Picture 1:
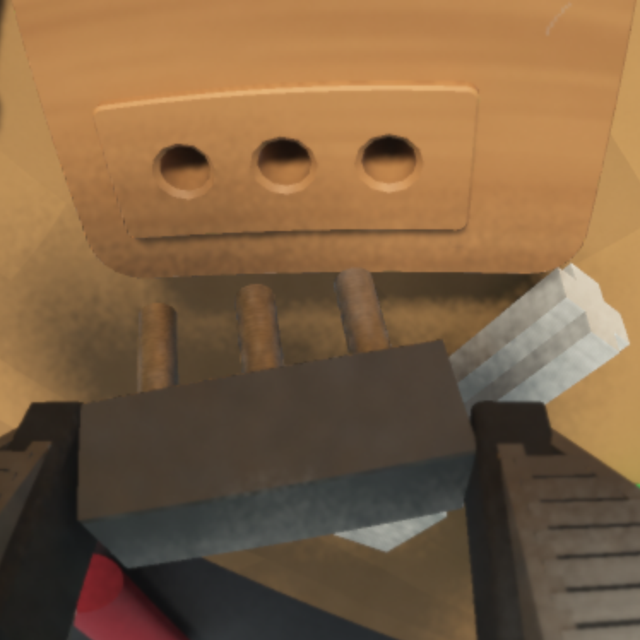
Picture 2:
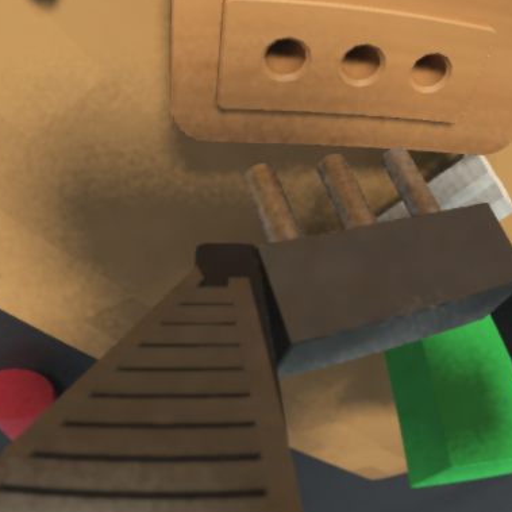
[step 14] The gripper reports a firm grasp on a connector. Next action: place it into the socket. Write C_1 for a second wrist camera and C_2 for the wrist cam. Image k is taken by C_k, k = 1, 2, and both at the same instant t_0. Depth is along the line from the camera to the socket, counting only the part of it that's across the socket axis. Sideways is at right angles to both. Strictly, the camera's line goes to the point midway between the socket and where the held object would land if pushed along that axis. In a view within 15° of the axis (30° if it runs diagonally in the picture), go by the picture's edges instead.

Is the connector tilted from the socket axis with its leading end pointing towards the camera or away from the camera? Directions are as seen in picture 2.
Towards

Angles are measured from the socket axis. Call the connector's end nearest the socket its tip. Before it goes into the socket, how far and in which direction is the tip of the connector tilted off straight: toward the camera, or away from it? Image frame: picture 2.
12° toward the camera

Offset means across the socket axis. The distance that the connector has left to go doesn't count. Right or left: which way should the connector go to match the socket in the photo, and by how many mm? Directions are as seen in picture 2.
Right, 10.6 mm

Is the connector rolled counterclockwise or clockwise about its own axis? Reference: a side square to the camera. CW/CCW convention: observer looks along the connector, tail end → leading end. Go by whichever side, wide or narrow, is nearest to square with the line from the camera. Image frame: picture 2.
Clockwise

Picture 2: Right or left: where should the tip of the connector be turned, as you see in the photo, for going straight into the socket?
right

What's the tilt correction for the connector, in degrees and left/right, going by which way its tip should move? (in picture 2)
7° right

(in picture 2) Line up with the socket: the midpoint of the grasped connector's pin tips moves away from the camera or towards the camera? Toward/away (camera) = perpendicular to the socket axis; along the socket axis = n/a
Towards

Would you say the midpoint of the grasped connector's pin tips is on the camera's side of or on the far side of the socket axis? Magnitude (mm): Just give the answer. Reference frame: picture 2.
Far side, 9.4 mm
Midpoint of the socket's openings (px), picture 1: (283,166)
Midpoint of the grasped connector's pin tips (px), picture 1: (254,297)
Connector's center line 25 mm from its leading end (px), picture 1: (279,485)
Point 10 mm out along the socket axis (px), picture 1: (271,215)
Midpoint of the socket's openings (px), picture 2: (362,65)
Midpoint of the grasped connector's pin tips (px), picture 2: (330,164)
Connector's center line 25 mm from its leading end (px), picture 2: (398,306)
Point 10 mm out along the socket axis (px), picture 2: (382,104)
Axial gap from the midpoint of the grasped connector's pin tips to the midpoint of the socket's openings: 7.6 mm
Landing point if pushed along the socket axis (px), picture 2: (320,132)
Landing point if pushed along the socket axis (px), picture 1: (263,258)
